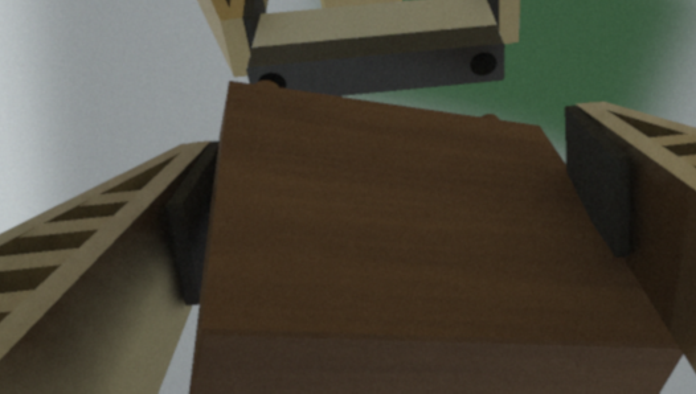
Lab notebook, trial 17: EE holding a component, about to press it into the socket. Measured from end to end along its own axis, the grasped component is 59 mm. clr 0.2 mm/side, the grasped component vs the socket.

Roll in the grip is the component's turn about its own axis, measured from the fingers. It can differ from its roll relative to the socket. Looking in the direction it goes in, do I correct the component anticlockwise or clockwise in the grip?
anticlockwise
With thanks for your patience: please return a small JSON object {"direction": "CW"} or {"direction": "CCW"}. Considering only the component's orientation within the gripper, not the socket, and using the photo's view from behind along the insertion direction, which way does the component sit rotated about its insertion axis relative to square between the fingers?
{"direction": "CW"}
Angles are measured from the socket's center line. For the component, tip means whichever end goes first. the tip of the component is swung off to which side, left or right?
left
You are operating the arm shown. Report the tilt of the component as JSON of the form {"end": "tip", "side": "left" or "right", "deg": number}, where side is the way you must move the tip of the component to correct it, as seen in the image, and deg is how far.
{"end": "tip", "side": "right", "deg": 7}
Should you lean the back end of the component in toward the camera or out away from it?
away
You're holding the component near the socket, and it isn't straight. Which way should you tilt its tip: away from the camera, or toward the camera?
toward
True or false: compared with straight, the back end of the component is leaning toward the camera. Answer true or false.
true
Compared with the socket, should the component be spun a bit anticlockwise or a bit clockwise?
anticlockwise
